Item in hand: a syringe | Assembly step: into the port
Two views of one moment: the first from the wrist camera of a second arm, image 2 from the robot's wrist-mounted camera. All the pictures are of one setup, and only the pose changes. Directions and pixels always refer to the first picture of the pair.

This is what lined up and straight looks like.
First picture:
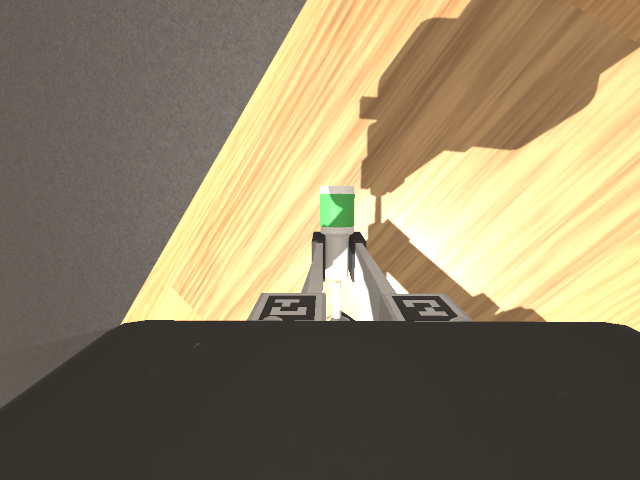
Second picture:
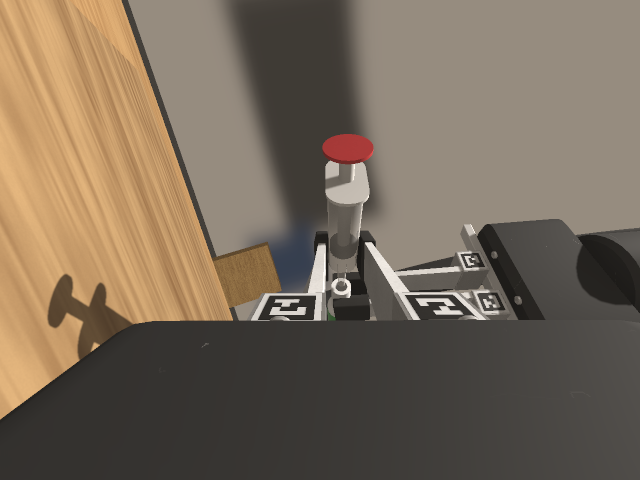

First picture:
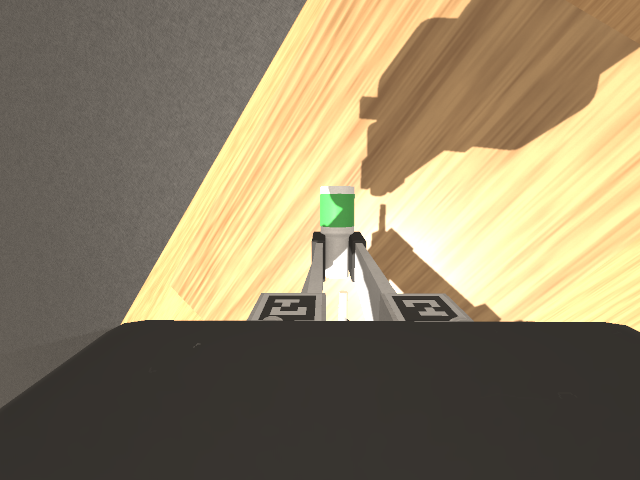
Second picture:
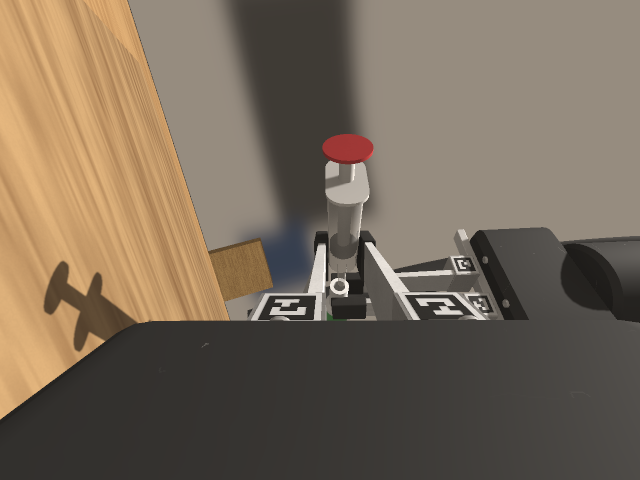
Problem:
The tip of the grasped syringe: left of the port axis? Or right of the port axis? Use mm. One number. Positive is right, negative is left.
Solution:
+4

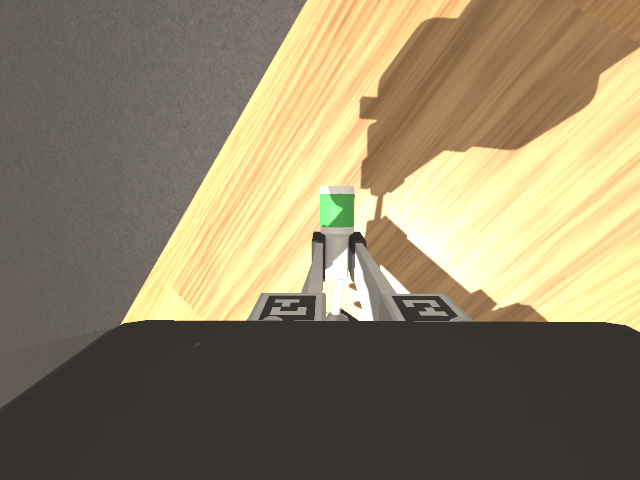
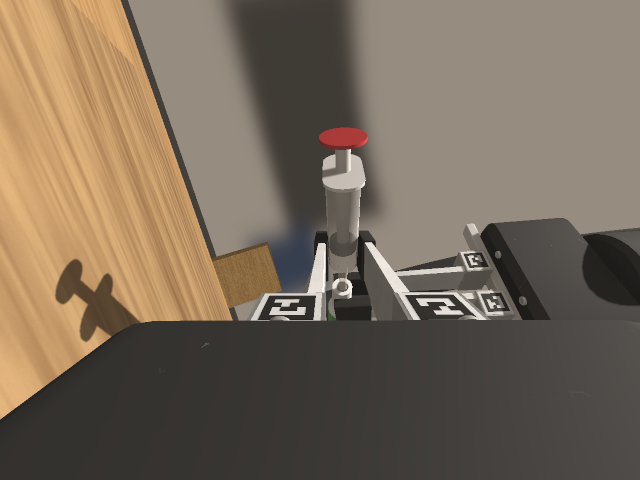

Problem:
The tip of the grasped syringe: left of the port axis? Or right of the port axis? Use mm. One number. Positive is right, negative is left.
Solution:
+2

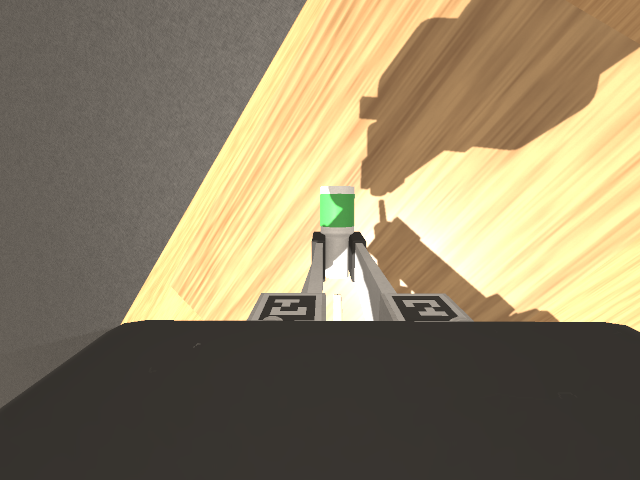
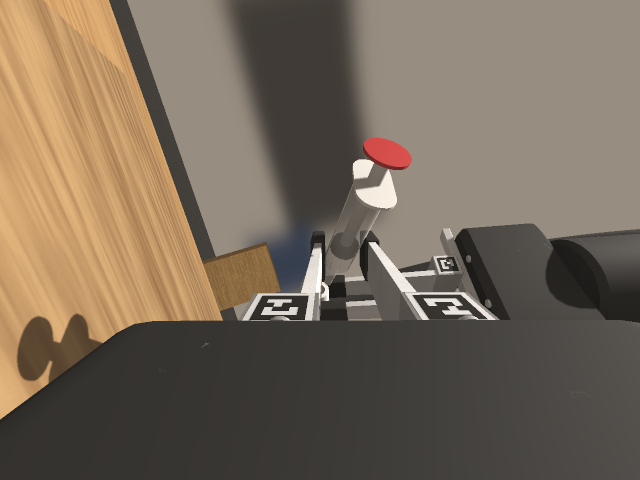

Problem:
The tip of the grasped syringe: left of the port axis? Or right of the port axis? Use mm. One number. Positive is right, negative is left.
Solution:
0

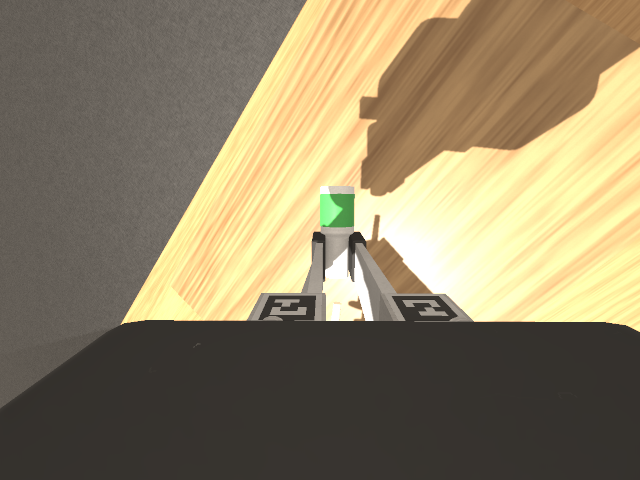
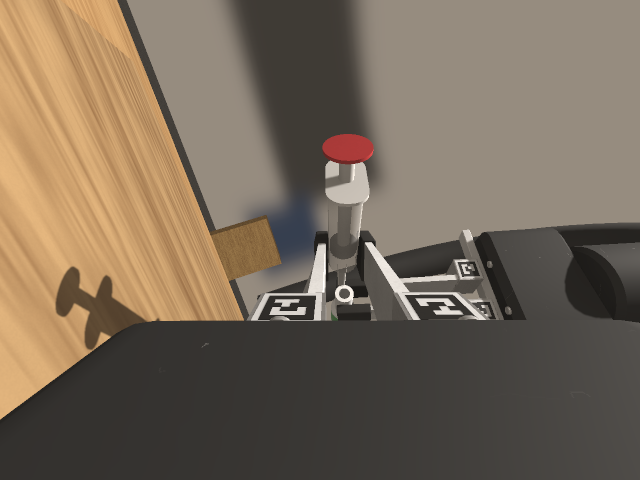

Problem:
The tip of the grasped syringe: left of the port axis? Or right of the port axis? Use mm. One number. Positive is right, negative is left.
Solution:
0
